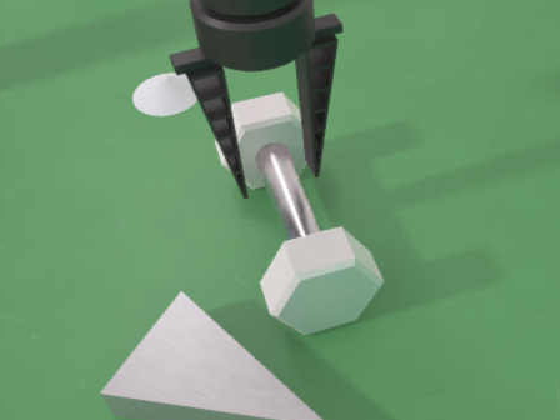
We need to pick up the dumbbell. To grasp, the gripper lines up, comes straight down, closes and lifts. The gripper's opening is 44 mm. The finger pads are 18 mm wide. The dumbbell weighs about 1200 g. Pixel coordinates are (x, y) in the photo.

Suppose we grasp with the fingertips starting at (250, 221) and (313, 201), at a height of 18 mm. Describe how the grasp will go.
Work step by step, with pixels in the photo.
Way in: clear.
The fingers overlap it by 24 mm from their tips.
Width at the pads: 24 mm
Once gripped, the pads press on it head-on.
Weight: about 1200 g
Center of mass: (292, 206), 9 mm horizontally from the middle of where it's gripped
The pads can hold that.
Answer: It's held firmly, and lifts cleanly.
